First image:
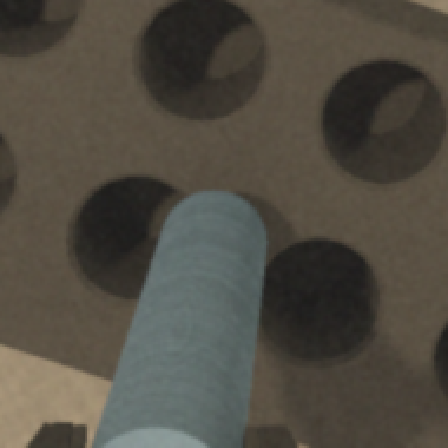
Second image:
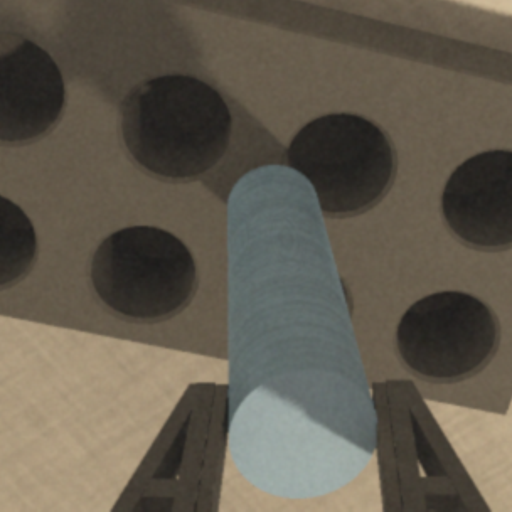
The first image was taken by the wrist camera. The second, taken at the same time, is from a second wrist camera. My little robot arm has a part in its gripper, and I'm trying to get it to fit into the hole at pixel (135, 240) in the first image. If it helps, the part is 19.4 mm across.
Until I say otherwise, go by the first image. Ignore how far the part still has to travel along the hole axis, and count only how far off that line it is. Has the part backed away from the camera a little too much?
No

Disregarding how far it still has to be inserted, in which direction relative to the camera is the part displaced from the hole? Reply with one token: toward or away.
toward

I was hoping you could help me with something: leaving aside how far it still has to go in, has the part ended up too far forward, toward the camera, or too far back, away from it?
forward

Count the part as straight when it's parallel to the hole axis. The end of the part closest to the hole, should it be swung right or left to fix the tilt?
It should be swung left.

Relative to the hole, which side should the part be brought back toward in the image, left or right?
Left

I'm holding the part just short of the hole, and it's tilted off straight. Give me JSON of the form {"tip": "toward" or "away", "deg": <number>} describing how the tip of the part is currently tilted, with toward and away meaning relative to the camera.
{"tip": "toward", "deg": 2}

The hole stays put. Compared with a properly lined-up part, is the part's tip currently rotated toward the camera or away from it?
The tip is rotated 2° toward the camera.

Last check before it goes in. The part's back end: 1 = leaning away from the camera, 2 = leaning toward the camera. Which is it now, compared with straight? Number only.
1
